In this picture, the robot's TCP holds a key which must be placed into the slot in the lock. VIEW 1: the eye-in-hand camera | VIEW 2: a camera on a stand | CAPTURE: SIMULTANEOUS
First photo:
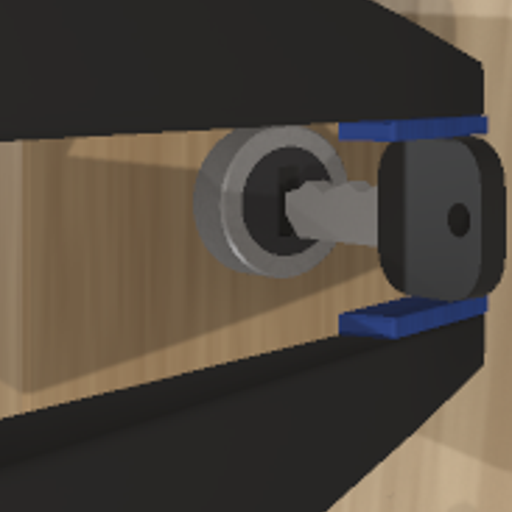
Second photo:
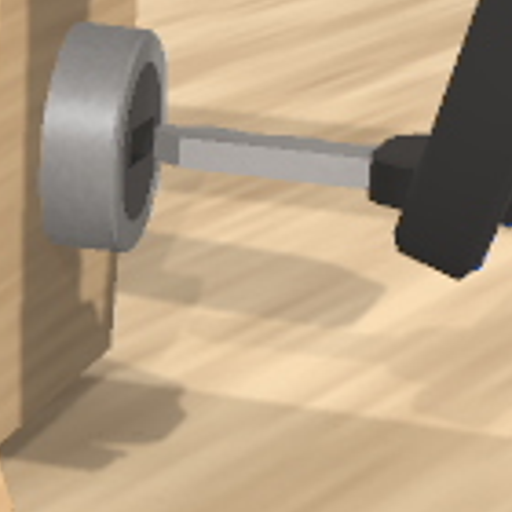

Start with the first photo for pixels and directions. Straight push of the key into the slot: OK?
Yes. It's lined up and straight, so push it straight in.
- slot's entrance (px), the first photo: [288, 201]
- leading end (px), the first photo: [293, 202]
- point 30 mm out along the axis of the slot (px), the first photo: [434, 215]
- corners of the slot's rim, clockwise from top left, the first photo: [277, 166], [299, 165], [299, 235], [277, 237]
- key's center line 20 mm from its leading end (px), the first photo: [388, 211]
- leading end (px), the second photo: [157, 141]
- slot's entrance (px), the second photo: [141, 141]
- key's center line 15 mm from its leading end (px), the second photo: [319, 160]
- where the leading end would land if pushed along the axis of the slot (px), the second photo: [141, 139]
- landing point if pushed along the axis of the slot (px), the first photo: [287, 201]
